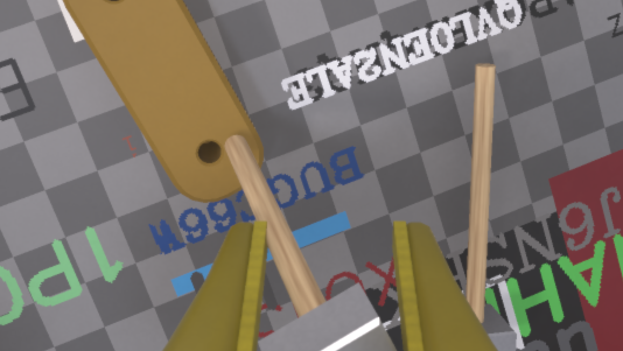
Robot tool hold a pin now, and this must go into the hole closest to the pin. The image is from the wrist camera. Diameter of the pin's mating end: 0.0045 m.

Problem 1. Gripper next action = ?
Tilt the pin's back end 2.1° left and 11.4° towards the camera, pivoting on its tip. Move the pin 0.54 cm left. Then slide it straight in.

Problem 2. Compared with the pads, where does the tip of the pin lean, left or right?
Left

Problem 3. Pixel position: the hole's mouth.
(209, 152)

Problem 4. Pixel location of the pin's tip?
(235, 145)

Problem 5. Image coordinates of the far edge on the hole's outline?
(213, 163)

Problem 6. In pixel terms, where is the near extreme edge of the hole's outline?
(206, 142)

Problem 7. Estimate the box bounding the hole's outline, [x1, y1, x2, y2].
[198, 141, 221, 163]

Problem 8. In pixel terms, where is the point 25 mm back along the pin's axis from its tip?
(264, 207)

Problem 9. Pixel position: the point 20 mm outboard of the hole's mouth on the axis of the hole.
(218, 184)

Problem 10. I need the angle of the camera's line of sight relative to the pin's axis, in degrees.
28.8

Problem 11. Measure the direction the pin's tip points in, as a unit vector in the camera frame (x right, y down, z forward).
[-0.30, -0.36, 0.88]

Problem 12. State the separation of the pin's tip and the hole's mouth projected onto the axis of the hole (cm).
0.20

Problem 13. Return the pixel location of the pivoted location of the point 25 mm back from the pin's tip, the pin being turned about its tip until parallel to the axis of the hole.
(251, 185)

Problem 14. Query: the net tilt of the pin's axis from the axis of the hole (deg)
11.5
